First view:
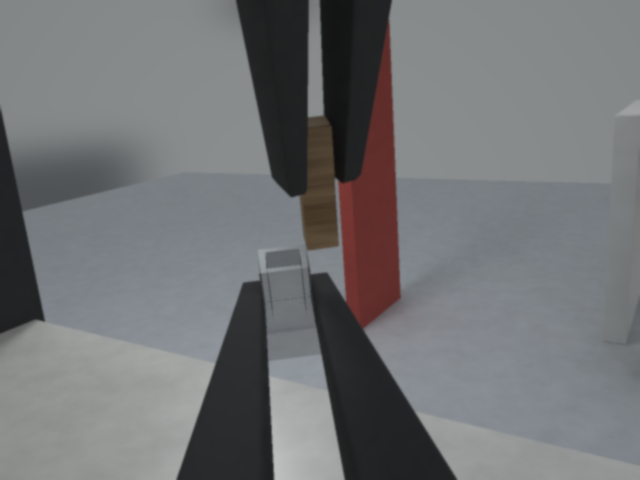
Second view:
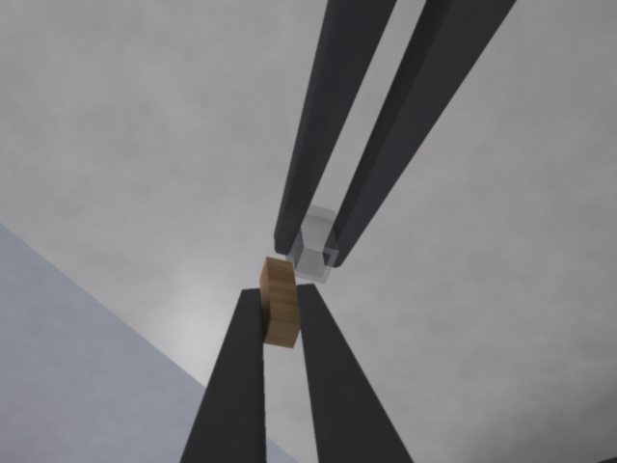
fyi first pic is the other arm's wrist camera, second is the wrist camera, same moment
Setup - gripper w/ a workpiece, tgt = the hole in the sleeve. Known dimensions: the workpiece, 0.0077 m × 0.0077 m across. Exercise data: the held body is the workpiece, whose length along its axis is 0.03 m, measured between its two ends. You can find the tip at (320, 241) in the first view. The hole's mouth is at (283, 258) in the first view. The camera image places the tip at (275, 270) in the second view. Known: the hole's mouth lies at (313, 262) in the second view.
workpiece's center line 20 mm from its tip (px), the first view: (314, 165)
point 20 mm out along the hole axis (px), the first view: (273, 179)
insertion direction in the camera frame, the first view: [0.08, 0.89, 0.45]
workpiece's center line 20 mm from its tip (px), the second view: (279, 309)
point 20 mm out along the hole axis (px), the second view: (320, 303)
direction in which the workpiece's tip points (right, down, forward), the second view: [-0.10, -0.44, 0.89]
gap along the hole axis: 1 mm
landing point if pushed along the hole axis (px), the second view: (275, 269)
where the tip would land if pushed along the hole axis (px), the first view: (321, 244)

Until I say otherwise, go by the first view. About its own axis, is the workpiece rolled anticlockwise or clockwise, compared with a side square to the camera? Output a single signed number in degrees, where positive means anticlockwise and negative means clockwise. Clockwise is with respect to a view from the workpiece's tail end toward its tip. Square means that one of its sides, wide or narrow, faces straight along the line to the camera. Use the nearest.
7

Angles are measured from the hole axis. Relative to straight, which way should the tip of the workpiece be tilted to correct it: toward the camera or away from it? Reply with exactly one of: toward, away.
toward

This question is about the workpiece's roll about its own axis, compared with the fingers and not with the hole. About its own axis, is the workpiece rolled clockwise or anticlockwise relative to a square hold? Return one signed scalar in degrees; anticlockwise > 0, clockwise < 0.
-19

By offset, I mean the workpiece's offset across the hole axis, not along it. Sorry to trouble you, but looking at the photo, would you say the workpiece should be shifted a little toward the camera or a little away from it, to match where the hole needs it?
toward

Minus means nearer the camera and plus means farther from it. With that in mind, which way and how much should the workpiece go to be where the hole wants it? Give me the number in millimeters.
-5 mm
